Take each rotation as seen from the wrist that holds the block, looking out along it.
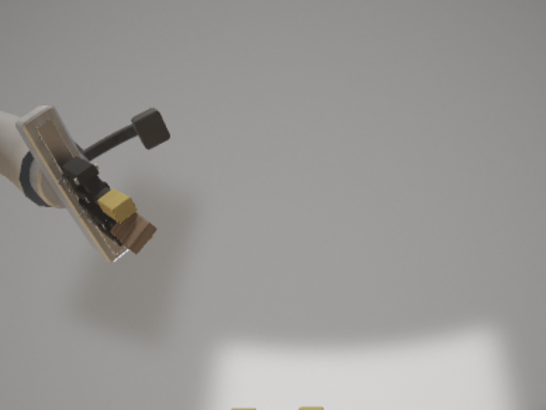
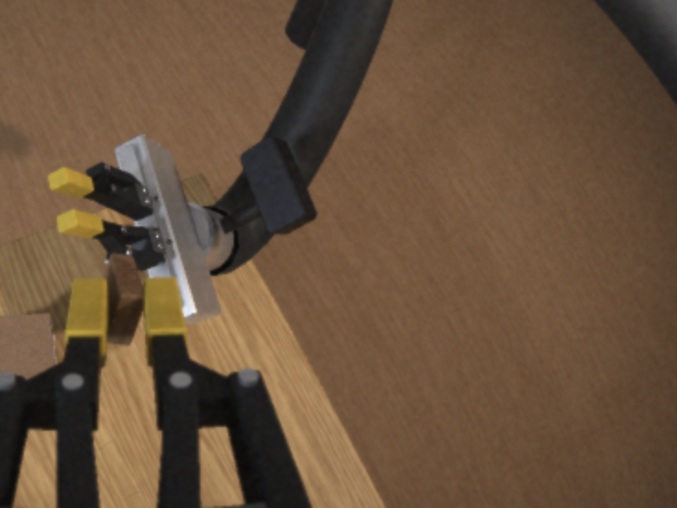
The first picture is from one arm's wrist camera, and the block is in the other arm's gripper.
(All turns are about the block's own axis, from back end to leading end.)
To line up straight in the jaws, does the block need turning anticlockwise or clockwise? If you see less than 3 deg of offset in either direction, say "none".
anticlockwise
